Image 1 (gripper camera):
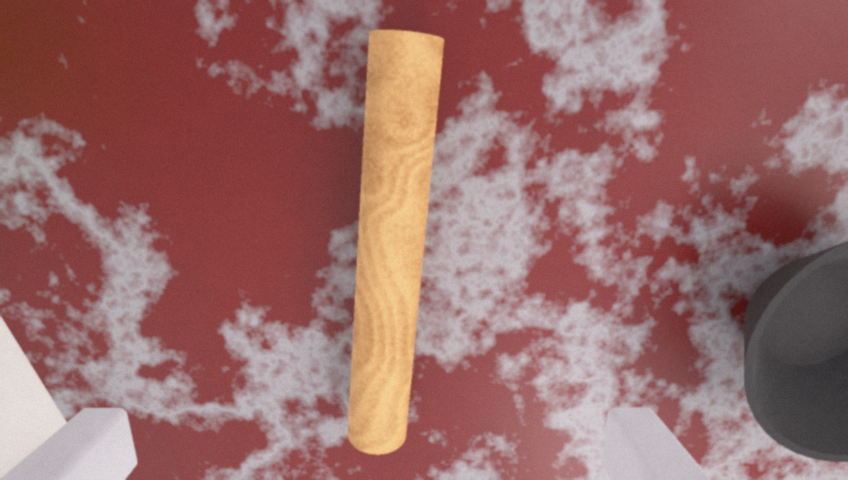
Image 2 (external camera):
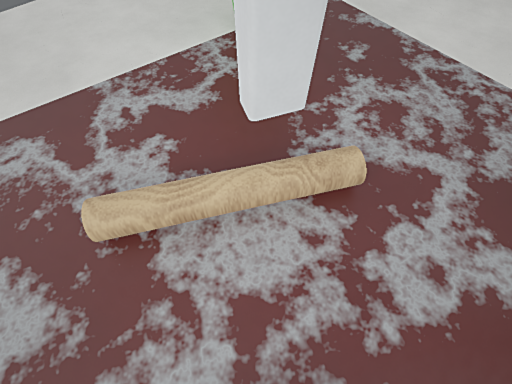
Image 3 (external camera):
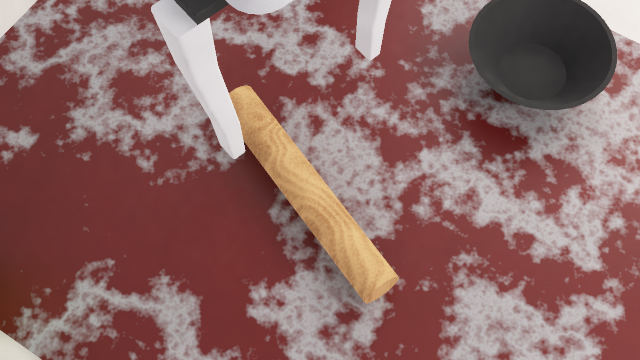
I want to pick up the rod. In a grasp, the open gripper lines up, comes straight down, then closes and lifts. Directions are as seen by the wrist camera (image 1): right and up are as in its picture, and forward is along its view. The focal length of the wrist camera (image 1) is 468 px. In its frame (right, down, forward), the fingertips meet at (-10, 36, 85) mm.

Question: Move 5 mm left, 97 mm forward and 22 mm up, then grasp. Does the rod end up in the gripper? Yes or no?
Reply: No

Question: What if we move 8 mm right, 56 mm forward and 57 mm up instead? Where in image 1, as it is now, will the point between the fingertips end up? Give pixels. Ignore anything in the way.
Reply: (416, 168)

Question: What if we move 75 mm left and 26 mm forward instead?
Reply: (68, 391)
